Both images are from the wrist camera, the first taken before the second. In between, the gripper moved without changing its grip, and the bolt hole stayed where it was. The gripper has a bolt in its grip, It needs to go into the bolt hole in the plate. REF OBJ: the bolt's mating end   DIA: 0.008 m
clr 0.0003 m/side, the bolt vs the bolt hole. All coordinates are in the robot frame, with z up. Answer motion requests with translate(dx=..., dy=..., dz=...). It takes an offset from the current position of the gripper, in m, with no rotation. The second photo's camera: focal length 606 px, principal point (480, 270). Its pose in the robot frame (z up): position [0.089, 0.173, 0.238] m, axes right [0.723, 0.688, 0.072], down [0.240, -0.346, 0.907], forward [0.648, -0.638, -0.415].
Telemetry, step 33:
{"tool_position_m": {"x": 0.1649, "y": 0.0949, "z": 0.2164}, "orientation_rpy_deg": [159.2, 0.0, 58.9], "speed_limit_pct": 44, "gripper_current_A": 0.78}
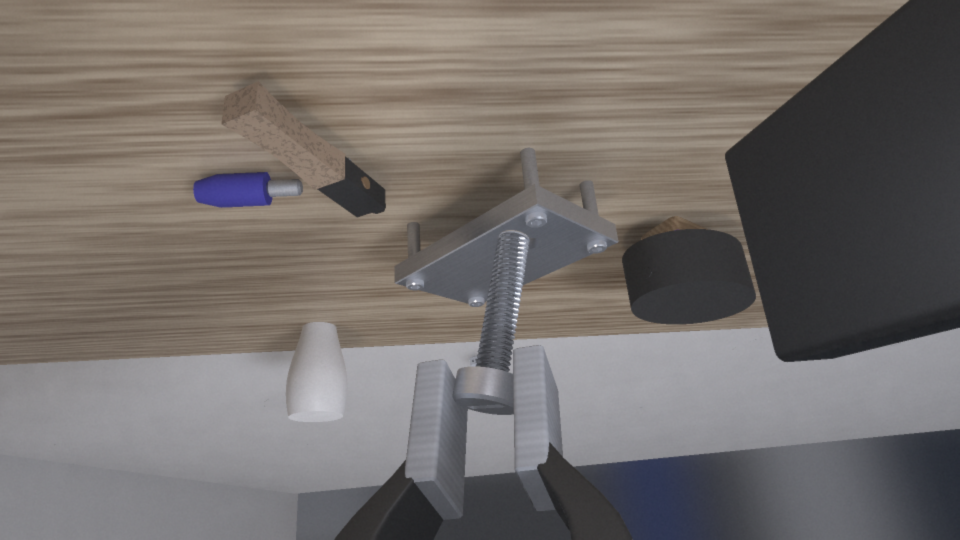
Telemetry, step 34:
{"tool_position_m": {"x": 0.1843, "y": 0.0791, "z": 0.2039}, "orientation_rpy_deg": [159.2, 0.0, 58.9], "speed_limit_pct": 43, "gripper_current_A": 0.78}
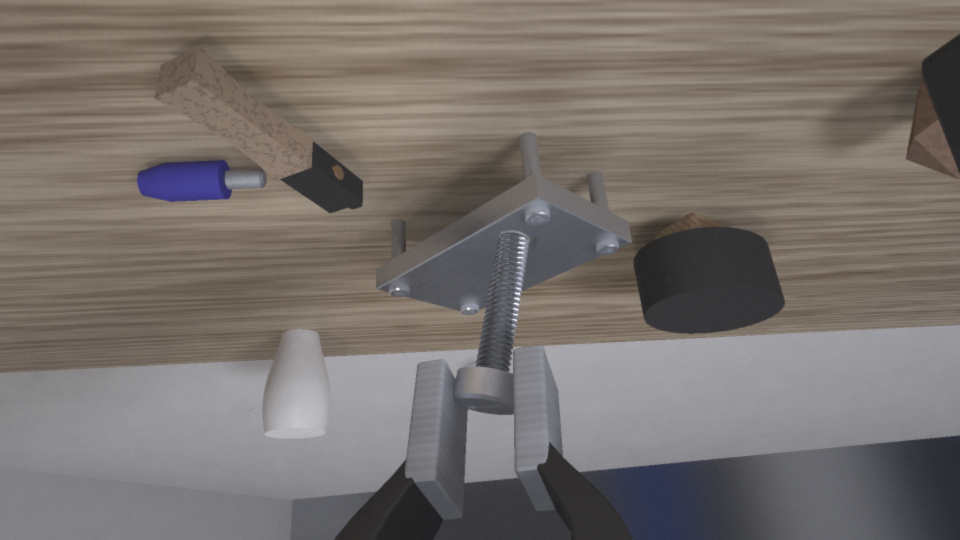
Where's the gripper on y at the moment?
0.0791 m

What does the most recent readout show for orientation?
[159.2, 0.0, 58.9]

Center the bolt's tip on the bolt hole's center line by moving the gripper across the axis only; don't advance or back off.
translate(dx=0.0242, dy=-0.0154, dz=0.0000)
